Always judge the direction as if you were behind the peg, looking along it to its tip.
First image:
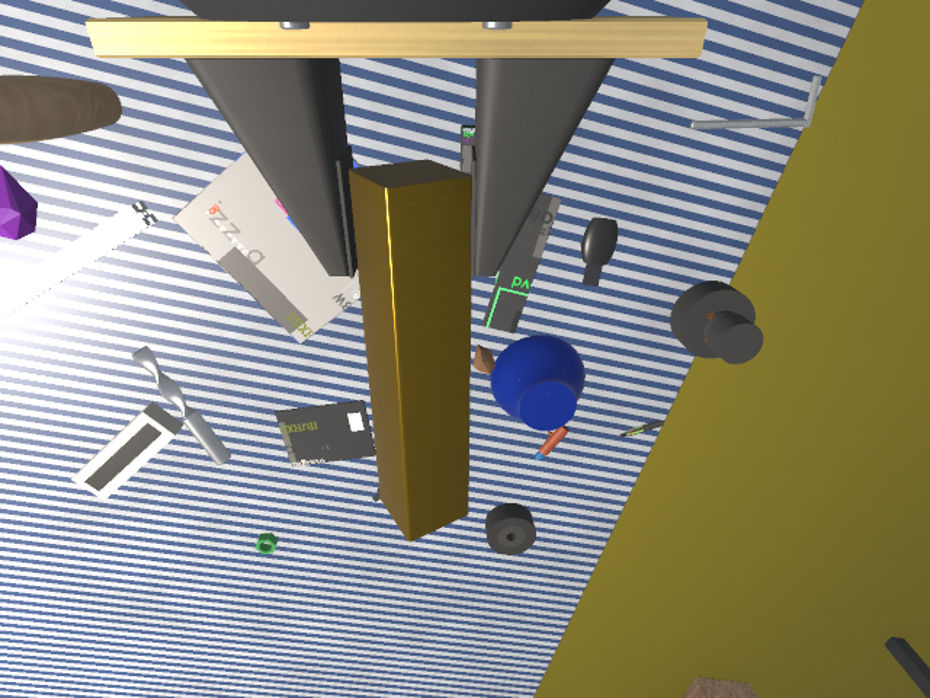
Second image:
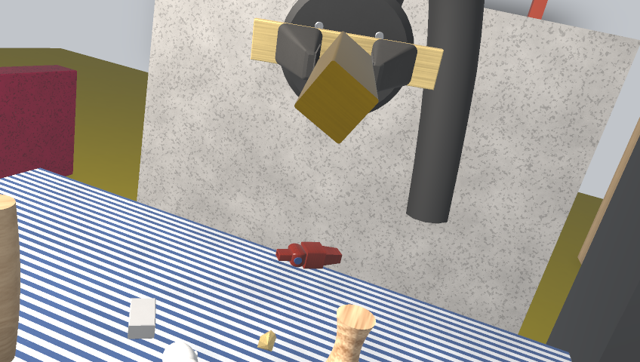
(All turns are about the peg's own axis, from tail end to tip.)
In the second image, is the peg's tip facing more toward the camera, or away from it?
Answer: Toward
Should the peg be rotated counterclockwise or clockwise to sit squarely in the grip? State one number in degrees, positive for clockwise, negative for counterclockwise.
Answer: 32
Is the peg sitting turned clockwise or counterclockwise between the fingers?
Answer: Counterclockwise
